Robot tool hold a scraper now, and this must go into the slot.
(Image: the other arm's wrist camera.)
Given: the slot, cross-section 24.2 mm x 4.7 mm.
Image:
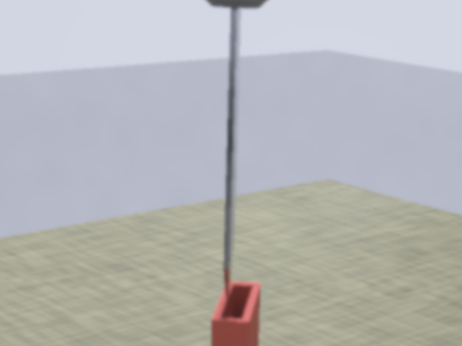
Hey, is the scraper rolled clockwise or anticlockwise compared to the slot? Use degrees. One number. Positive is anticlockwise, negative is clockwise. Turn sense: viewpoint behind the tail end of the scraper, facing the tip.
4
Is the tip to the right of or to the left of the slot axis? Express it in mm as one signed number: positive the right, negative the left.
-2.2
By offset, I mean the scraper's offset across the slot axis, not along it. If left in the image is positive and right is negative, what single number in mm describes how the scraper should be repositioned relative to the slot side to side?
-2.2 mm
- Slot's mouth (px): [237, 300]
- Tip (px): [227, 289]
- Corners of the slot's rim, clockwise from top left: [233, 283], [252, 284], [241, 318], [220, 317]
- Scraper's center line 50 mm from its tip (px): [234, 70]
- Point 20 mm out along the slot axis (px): [239, 215]
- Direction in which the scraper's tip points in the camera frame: [-0.04, 0.98, 0.19]
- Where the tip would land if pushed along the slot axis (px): [227, 302]
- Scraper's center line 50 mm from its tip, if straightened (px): [234, 70]
